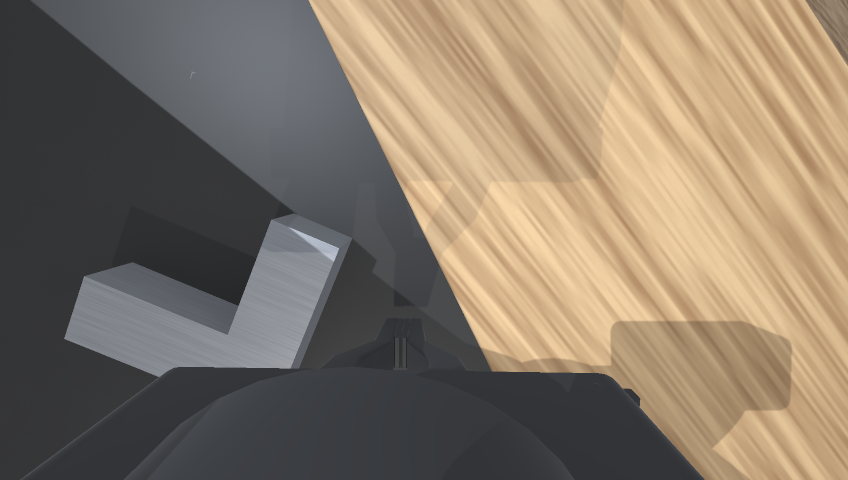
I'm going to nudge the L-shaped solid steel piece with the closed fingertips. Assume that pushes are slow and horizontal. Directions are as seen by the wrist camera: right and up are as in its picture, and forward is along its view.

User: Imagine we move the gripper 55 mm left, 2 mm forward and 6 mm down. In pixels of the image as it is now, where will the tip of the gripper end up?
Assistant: (266, 347)

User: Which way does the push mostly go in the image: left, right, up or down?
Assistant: left

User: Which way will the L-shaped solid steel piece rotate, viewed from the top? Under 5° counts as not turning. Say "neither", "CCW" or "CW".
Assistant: CW

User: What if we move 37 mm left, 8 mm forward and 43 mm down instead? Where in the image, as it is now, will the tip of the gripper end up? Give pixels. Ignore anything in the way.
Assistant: (316, 432)

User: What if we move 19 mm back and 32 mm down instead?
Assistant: (401, 435)
